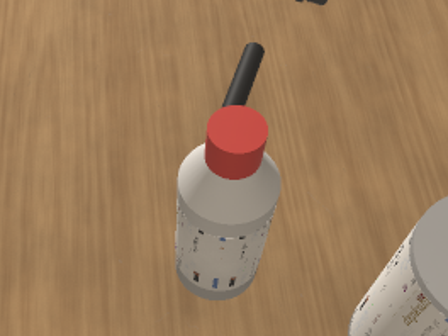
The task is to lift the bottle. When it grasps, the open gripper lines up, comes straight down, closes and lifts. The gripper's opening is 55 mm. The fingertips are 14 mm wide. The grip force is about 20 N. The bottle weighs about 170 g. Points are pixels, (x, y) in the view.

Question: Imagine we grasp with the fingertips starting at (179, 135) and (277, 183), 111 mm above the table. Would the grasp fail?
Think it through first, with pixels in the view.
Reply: Way in: clear.
The fingers overlap it by 23 mm from their tips.
Width at the pads: 28 mm
Once gripped, the pads press on it about 20° from head-on.
Weight: about 170 g
Center of mass: (223, 218), 1 mm horizontally from the middle of where it's gripped
The pads can hold that.
Answer: No
